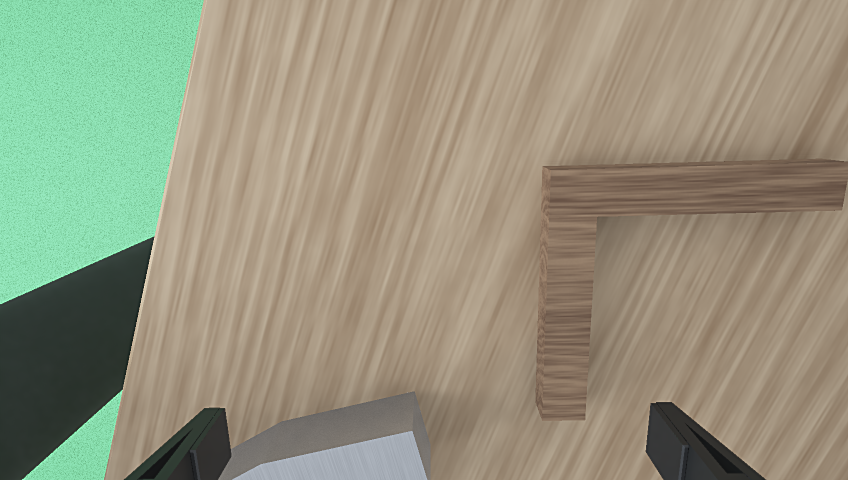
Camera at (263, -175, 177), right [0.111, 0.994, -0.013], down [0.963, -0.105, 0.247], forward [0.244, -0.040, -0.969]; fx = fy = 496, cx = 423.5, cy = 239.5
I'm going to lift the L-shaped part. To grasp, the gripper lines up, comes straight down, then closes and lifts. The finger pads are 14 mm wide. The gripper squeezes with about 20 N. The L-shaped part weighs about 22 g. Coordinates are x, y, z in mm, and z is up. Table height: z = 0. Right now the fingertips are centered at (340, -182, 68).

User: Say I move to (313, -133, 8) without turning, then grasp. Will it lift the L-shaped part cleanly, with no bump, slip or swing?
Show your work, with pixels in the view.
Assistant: Open fingertips: (414, 247) and (715, 242)
Their height above the table: 8 mm
Way in: clear.
The fingers overlap it by 5 mm from their tips.
Width at the pads: 15 mm
Once gripped, the pads press on it head-on.
Weight: about 22 g
Center of mass: (630, 247), 23 mm horizontally from the middle of where it's gripped
The pads can hold that.
Answer: Yes
